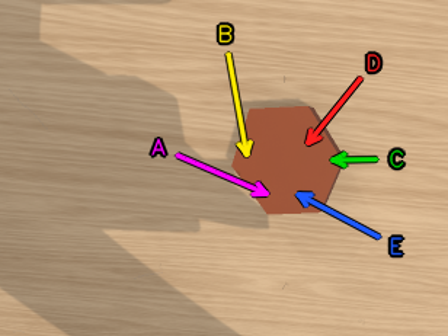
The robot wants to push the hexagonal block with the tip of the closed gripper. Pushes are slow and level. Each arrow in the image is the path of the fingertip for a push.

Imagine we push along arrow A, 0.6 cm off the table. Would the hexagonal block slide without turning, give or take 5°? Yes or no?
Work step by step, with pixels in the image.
The push goes from [178, 155] to [266, 193].
In the image, it goes mostly right.
The center of mass is at [290, 162].
The push's line passes below the center of mass.
Pushing right, below the center of mass, turns it counterclockwise.
Answer: No
